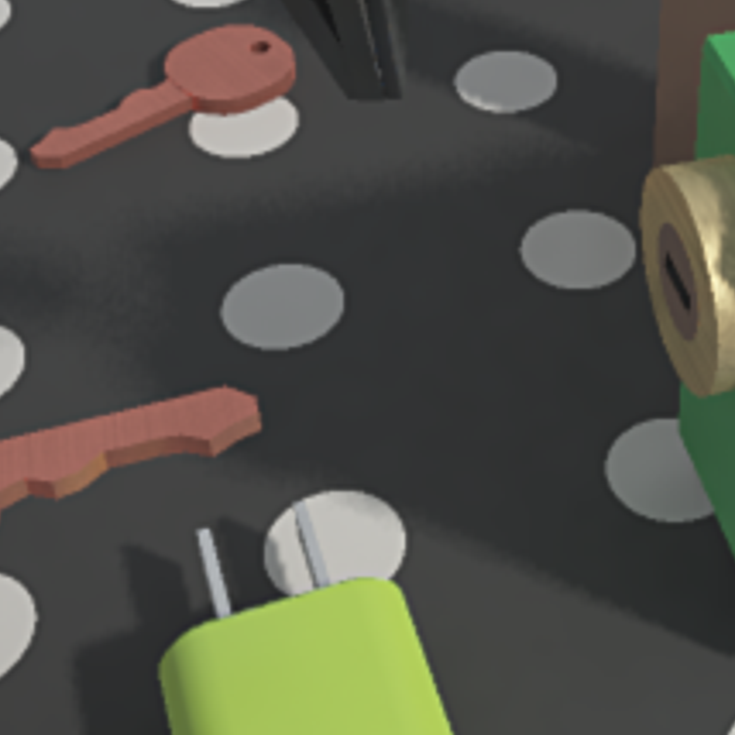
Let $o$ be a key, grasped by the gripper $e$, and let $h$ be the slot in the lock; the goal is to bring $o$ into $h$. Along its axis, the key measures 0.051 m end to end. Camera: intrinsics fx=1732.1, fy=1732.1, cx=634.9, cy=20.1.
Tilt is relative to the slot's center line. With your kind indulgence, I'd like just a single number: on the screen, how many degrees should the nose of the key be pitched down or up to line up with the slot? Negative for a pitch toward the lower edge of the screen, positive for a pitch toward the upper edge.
-2°
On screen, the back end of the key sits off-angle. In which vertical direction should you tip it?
Up
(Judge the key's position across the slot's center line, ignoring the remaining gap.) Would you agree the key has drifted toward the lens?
No
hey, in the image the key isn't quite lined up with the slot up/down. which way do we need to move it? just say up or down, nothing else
up
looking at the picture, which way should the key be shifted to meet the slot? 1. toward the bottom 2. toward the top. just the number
2
